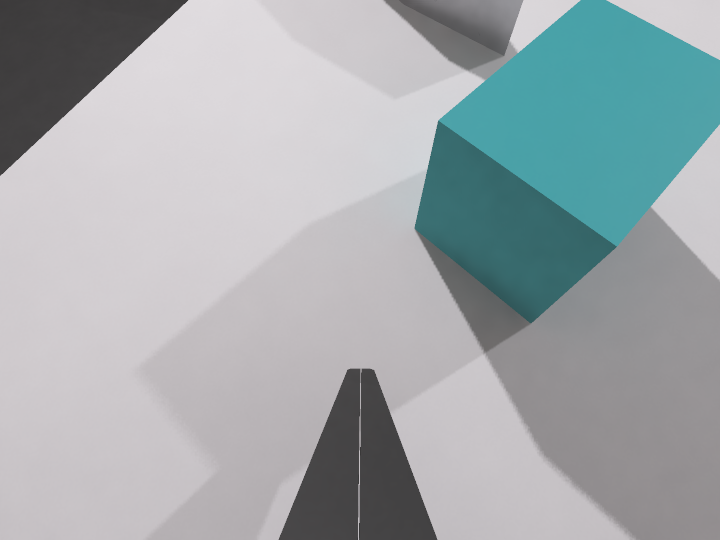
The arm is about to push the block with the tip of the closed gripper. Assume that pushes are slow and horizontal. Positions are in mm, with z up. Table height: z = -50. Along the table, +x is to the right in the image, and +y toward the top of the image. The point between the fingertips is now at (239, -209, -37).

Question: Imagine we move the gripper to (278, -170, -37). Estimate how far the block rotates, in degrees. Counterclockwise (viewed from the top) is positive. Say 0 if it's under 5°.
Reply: 0
